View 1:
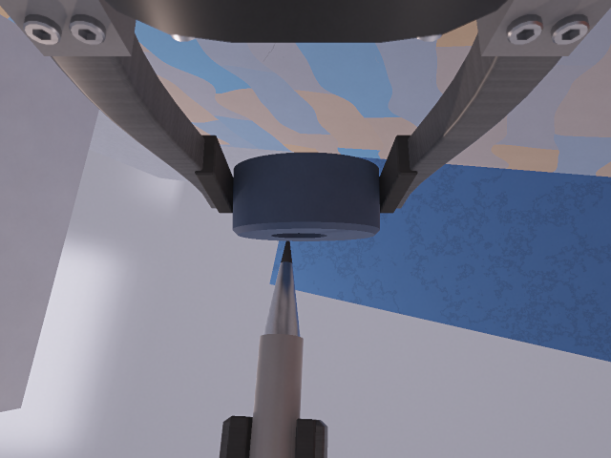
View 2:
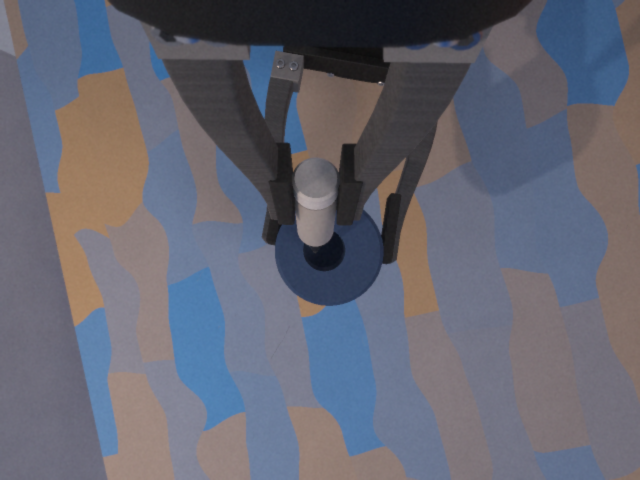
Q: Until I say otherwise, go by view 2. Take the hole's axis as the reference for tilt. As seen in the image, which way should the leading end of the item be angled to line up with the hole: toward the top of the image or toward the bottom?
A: top

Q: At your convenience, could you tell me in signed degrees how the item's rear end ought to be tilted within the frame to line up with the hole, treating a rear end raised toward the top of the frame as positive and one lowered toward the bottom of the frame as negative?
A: -18.8°

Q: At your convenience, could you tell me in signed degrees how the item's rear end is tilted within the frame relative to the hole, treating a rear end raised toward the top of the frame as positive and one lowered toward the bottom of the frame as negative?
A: +18.8°

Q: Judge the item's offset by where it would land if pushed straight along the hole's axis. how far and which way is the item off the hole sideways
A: 5 mm left

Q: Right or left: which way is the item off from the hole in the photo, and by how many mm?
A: Left, 5 mm
